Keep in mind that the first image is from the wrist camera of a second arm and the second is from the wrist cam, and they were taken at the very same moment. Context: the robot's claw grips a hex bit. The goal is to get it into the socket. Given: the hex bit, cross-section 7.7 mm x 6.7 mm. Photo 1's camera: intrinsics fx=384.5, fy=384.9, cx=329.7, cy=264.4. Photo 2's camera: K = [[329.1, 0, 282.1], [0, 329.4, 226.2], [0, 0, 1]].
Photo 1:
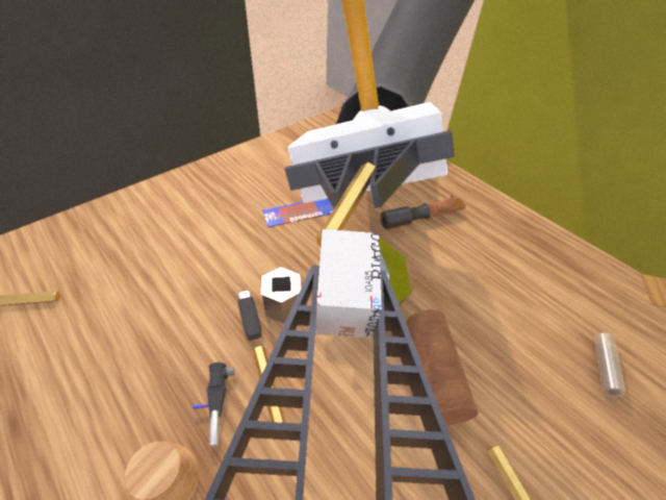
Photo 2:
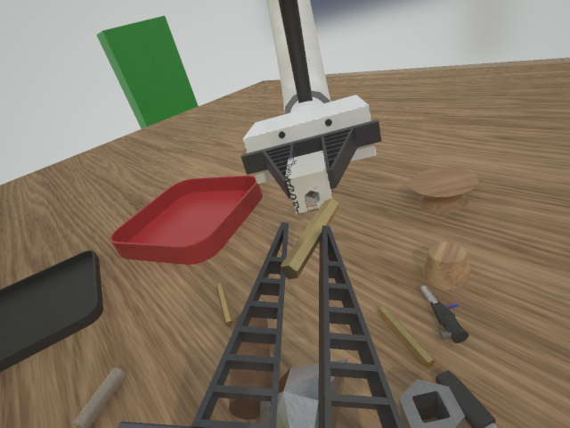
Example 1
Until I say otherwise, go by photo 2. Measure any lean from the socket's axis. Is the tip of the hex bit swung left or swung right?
It's swung right.
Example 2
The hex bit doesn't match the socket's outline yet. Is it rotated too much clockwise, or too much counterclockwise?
It's rotated too much clockwise.
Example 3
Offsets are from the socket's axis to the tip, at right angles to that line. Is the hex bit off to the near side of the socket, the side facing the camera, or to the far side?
far
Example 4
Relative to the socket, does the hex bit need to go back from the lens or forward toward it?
Forward toward the lens, 2.2 mm.
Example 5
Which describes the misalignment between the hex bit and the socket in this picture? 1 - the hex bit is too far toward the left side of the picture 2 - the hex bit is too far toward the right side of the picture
2
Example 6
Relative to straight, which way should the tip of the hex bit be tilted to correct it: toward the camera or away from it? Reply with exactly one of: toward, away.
away
